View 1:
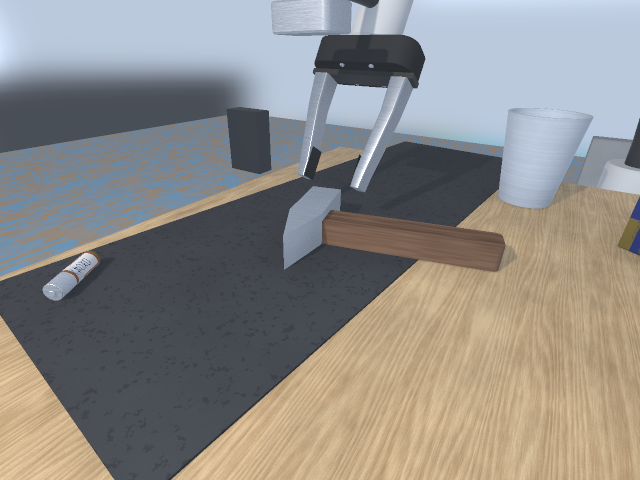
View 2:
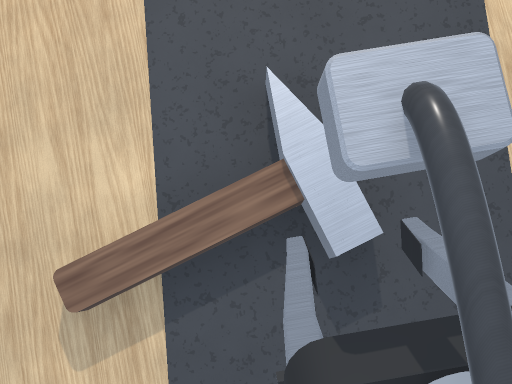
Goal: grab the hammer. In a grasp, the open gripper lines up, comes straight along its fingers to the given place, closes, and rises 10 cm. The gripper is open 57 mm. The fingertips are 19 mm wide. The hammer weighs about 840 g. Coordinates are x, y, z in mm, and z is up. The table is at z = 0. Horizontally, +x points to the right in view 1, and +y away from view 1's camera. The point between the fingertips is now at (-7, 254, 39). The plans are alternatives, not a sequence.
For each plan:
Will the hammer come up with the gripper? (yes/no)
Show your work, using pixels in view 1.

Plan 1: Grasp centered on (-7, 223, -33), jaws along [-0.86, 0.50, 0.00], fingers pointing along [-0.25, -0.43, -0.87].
Open fingertips: (306, 248) and (351, 262)
Their height above the table: -33 mm
Way in: a finger hits the hammer at (318, 187).
Answer: no

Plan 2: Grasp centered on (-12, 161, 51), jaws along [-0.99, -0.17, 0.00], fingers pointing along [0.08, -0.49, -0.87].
Open fingertips: (292, 206) and (360, 203)
Their height above the table: 51 mm
Way in: clear.
Between the pads: nothing. They close 18 mm short of it.
Answer: no
